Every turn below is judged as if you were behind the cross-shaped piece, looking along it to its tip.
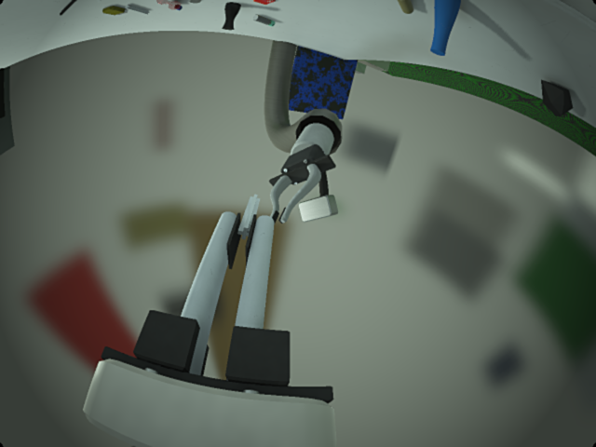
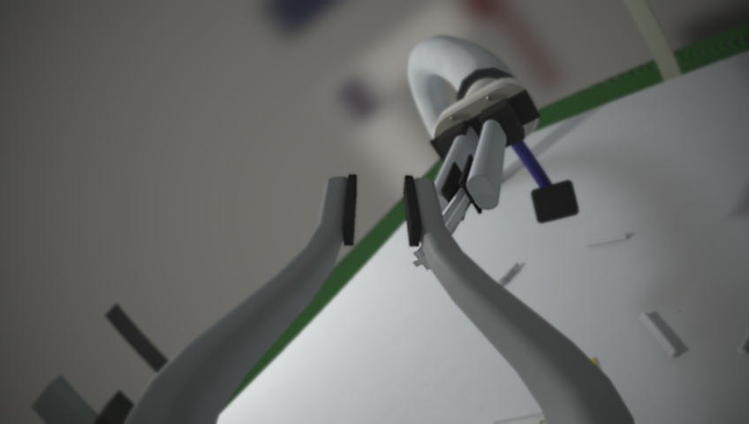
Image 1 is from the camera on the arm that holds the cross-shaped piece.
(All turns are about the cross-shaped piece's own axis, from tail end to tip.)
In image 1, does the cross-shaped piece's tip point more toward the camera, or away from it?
away
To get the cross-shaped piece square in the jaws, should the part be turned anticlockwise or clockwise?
anticlockwise
